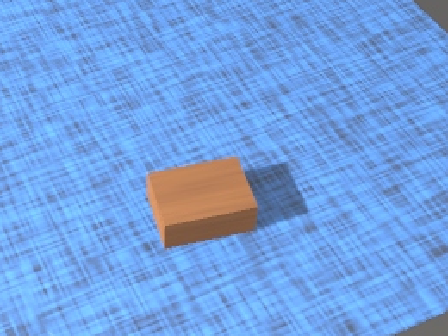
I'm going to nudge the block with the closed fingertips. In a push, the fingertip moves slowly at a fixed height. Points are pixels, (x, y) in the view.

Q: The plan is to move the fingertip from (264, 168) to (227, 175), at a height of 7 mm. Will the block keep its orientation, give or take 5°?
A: No
